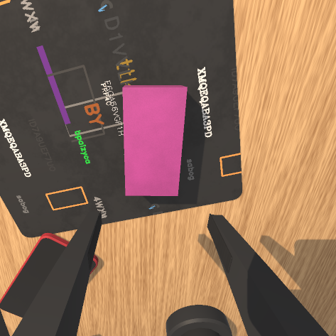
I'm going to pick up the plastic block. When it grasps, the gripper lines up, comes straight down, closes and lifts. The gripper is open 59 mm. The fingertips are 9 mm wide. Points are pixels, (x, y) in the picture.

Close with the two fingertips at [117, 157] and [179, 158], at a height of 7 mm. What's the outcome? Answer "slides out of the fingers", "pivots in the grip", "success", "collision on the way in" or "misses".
success
